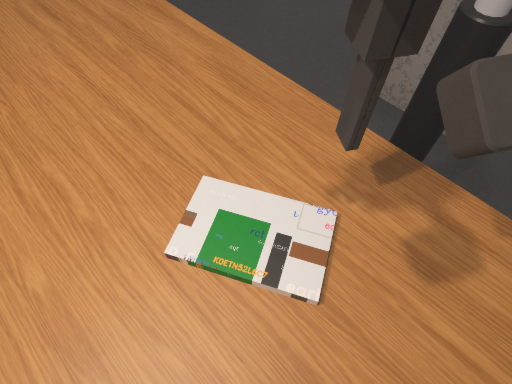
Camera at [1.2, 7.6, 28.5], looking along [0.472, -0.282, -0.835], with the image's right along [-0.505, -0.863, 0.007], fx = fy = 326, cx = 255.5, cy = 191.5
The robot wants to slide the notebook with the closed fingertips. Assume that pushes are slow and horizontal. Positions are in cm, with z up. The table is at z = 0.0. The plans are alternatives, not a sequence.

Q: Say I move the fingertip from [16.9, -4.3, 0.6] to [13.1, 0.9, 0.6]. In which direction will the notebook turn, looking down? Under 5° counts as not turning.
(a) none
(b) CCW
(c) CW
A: a

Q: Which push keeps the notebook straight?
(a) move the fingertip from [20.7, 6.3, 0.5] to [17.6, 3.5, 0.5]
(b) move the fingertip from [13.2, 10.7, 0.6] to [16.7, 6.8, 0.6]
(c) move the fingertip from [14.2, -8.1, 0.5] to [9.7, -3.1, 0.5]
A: (a)

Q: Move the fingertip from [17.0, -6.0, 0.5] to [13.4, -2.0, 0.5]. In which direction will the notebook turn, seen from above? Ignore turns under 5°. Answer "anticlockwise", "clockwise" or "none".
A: clockwise

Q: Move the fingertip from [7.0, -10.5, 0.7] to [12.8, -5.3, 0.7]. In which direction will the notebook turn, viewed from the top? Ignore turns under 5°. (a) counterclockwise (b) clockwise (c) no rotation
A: a

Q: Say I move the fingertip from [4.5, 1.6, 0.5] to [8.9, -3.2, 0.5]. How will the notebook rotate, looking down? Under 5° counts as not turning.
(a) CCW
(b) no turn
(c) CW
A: a
